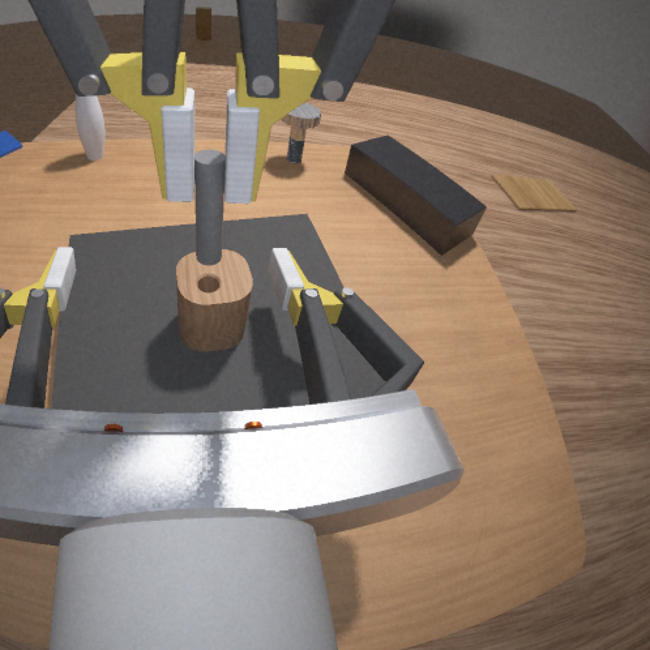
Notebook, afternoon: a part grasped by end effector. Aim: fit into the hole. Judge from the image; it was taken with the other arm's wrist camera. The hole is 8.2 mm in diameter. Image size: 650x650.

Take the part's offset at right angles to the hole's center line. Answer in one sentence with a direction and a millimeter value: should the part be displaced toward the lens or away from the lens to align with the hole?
It should be displaced 10 mm away from the lens.
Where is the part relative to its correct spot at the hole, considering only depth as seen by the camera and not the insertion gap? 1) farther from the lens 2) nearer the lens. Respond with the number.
2
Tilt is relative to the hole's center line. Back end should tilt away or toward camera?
toward
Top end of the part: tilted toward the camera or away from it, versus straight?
Away
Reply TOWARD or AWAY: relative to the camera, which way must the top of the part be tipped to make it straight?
TOWARD
